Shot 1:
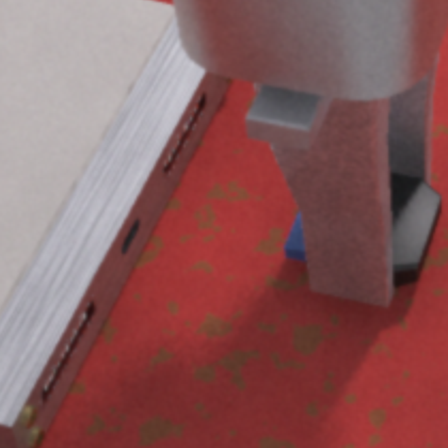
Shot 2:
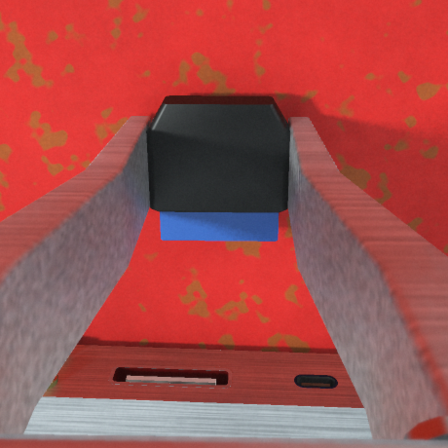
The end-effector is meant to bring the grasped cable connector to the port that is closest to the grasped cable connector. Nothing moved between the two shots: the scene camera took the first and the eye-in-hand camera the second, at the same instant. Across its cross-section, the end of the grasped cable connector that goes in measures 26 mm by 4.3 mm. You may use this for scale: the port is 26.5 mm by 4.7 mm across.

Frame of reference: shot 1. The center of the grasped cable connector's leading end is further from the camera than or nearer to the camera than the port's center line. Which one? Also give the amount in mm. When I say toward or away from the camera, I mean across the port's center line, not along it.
2.3 mm nearer
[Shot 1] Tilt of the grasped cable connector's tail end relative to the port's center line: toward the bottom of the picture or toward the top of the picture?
up
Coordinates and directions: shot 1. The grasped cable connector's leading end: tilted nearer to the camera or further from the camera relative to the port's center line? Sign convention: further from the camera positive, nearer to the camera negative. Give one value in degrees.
1
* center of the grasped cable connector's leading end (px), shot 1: [301, 211]
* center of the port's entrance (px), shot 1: [185, 134]
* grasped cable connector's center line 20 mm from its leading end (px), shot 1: [381, 228]
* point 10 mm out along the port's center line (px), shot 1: [223, 143]
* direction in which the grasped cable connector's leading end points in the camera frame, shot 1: [-0.96, -0.20, 0.20]
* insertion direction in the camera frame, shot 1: [-0.95, -0.24, 0.19]
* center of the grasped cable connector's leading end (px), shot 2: [219, 236]
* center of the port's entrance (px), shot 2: [171, 376]
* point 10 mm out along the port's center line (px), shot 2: [171, 339]
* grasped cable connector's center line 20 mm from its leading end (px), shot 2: [218, 153]
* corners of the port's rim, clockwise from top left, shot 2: [116, 367], [228, 371], [227, 385], [111, 381]
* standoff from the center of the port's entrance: 33.5 mm
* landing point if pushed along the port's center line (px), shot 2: [216, 362]
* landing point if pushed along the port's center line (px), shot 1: [171, 178]
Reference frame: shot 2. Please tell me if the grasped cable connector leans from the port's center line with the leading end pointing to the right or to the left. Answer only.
right
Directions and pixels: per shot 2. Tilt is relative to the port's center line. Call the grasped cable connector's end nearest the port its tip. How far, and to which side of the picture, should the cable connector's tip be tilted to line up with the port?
2° to the left
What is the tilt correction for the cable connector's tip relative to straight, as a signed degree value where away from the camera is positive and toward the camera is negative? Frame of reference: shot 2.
-2°
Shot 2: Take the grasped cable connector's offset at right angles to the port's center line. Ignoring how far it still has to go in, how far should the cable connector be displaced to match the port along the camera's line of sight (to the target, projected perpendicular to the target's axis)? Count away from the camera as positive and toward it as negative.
-4.4 mm
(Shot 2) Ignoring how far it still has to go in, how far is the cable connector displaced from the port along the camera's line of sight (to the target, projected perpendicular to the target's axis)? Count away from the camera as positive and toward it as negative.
+4.4 mm
